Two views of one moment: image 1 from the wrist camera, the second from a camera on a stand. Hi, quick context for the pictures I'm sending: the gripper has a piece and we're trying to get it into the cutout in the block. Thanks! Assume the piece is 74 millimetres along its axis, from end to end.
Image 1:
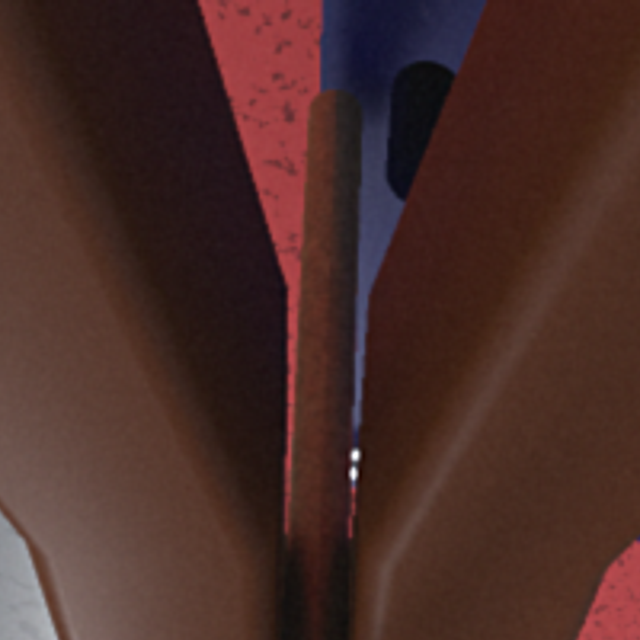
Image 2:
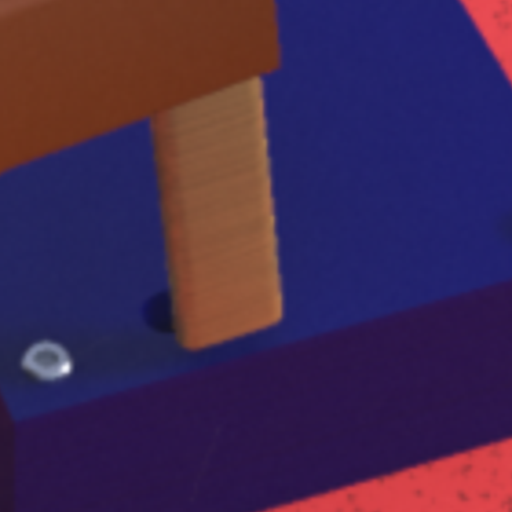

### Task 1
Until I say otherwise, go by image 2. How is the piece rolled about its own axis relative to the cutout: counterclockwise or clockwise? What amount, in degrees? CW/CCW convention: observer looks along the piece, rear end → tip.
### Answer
0°
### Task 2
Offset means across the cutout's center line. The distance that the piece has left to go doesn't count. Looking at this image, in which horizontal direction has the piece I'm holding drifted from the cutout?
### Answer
To the right.
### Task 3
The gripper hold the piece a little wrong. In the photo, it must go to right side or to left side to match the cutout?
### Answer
Left side
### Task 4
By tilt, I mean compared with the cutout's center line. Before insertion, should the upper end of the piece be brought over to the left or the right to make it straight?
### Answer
right
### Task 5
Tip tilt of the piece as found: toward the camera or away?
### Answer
As found, the tip is tilted 7° toward the camera.
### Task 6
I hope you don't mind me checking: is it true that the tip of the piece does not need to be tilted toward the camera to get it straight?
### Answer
Yes
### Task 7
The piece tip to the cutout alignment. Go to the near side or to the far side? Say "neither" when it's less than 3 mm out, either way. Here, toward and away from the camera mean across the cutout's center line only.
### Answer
far side
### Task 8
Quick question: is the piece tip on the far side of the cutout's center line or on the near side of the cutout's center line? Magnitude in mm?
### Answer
5.6 mm to the near side
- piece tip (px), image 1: (333, 158)
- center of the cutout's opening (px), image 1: (424, 137)
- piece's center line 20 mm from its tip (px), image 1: (325, 359)
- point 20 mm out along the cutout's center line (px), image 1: (374, 343)
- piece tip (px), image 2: (229, 324)
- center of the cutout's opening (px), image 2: (201, 302)
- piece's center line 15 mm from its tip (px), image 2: (216, 209)
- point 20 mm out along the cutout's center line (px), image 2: (208, 167)
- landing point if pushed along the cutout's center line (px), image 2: (227, 345)
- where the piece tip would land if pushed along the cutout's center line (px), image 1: (342, 126)
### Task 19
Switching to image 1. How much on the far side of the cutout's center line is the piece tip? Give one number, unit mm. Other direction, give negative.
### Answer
1.3
